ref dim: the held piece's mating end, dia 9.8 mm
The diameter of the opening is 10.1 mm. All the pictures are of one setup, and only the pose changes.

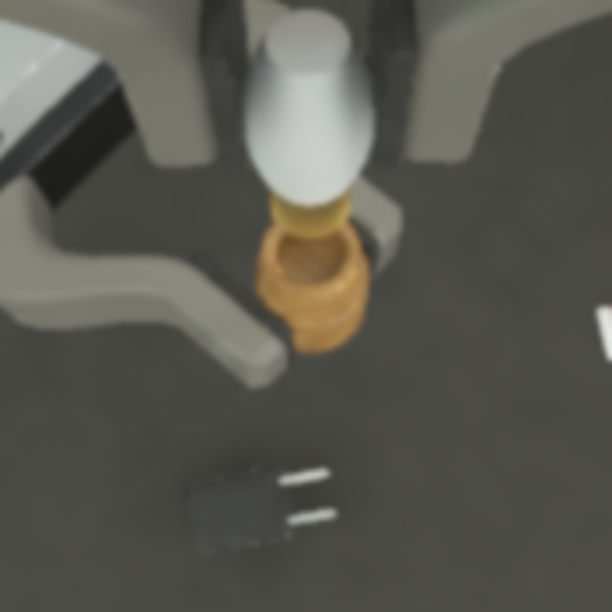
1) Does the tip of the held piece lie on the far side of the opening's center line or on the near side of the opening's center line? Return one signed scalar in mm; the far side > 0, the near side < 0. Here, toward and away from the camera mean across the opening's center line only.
0
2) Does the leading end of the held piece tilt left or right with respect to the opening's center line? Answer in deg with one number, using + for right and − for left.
0

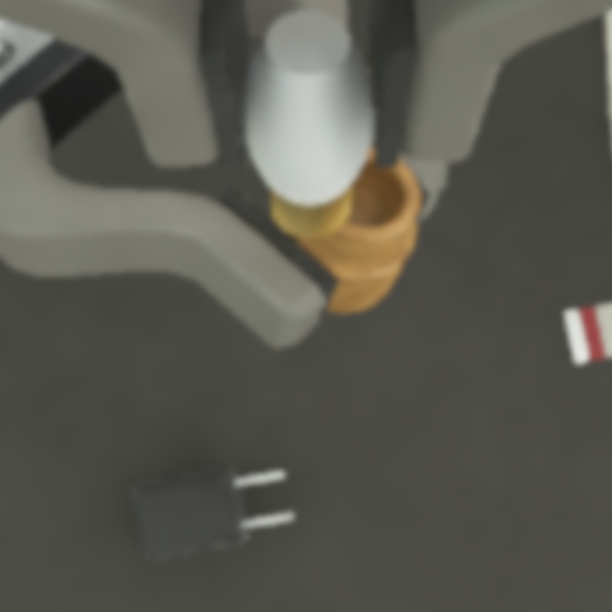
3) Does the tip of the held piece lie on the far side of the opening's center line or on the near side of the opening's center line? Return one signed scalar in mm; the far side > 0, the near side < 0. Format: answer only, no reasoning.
-5
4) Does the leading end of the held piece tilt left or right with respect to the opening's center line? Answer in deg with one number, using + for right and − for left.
6

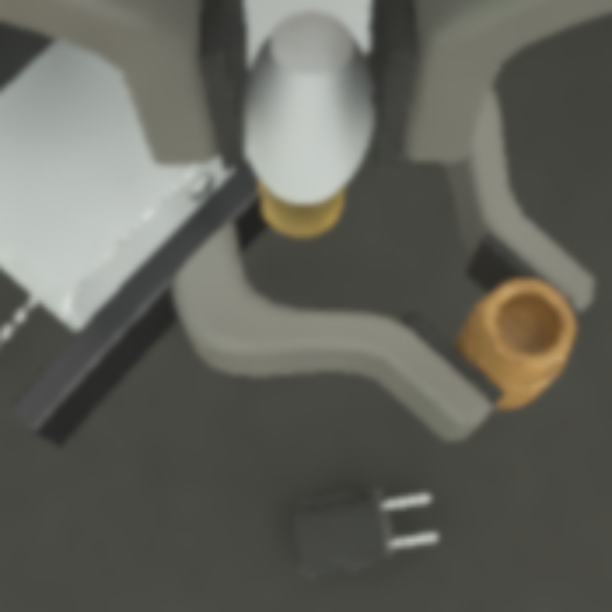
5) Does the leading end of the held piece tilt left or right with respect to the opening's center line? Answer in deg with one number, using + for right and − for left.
-2

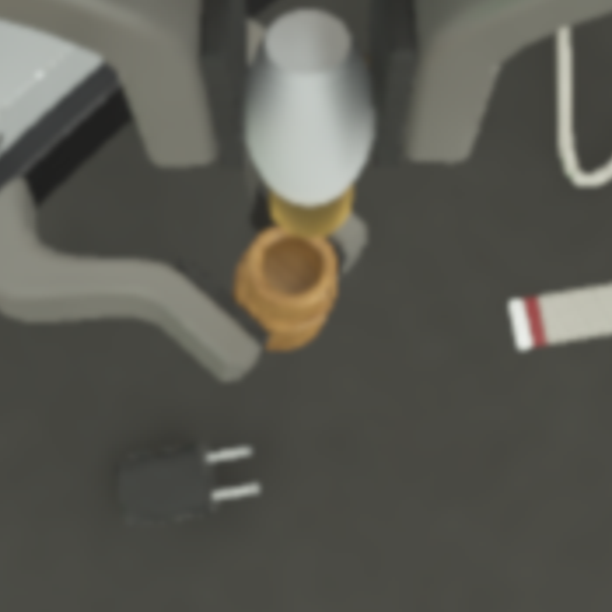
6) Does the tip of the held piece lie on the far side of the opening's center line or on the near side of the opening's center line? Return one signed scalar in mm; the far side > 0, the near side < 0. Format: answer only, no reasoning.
-3
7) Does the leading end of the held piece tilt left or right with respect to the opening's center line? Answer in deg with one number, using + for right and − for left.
8

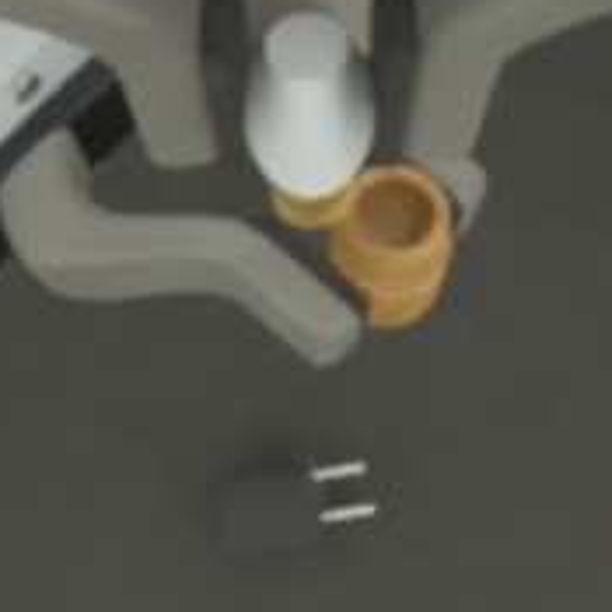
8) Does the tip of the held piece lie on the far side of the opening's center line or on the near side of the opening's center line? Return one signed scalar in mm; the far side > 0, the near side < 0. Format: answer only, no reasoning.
1
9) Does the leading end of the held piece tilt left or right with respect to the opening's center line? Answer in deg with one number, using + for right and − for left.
0

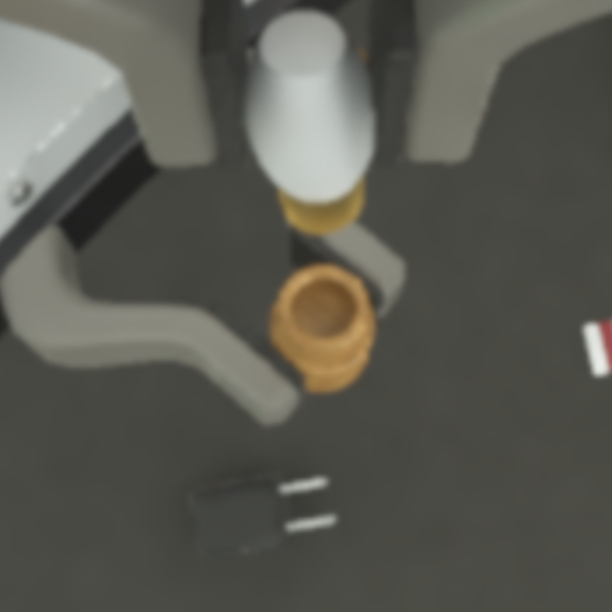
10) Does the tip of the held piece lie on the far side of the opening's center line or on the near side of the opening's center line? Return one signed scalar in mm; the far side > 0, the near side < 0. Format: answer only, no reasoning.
5
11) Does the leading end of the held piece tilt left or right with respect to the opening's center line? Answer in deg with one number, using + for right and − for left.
4

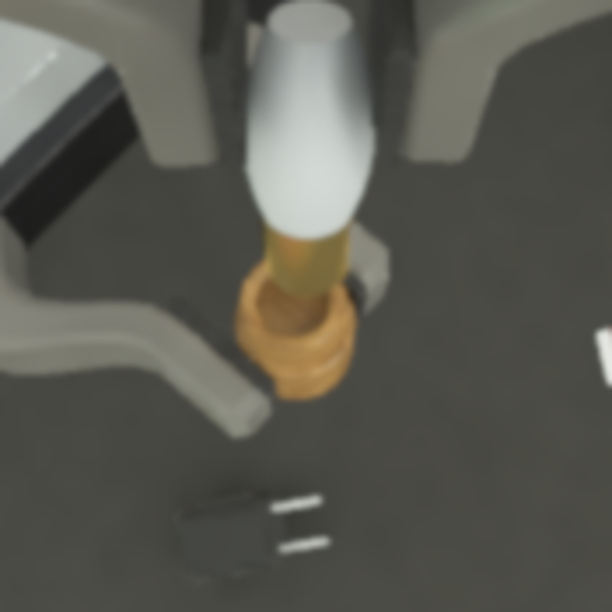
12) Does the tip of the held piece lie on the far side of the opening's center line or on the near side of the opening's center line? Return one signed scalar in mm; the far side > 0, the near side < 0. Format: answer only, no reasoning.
0
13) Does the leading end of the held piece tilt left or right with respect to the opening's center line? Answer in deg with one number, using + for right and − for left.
-2
